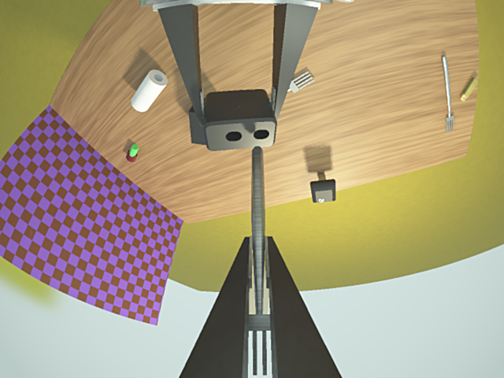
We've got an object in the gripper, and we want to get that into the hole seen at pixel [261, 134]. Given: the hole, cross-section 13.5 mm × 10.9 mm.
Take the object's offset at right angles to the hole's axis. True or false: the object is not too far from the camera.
False

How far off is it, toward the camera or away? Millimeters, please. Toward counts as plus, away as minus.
-5.8 mm

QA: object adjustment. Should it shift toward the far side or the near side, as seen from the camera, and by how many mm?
Near side, 5.8 mm

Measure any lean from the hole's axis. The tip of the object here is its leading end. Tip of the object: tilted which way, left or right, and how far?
8° to the right

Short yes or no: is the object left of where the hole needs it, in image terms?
Yes
